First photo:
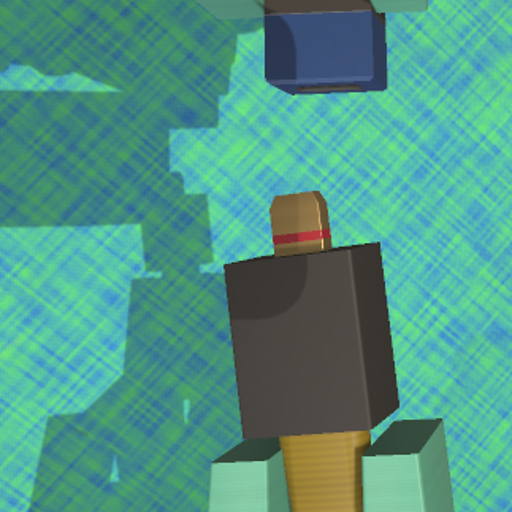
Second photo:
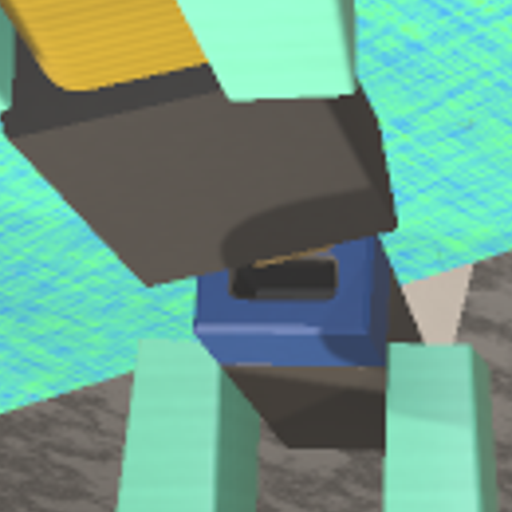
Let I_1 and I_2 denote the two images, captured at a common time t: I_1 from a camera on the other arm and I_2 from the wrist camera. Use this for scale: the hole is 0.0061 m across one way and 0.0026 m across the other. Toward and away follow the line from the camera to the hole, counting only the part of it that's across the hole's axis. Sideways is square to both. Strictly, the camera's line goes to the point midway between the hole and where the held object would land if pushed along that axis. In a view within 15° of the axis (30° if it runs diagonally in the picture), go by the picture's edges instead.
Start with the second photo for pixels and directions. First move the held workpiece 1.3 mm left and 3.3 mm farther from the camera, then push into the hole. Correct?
No. Swing the held workpiece's back end 3° right and 5° closer to the camera, pivoting on its leading end. Turn it 13° clockwise, as seen from its back end. Then make that move, and slide it straight in.
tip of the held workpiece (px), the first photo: (296, 193)
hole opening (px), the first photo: (329, 88)
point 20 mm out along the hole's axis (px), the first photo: (334, 284)
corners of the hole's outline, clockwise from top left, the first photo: (295, 87), (356, 84), (362, 89), (303, 91)
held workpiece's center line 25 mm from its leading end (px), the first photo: (326, 448)
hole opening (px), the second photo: (283, 276)
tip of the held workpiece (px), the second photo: (293, 246)
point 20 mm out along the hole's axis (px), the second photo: (201, 139)
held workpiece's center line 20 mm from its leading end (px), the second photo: (168, 65)
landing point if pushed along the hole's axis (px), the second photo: (329, 310)
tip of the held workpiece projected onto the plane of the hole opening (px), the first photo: (294, 85)
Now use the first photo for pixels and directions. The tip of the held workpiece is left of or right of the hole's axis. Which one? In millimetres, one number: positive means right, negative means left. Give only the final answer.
-3.4
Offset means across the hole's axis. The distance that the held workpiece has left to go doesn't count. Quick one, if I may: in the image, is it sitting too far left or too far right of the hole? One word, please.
left
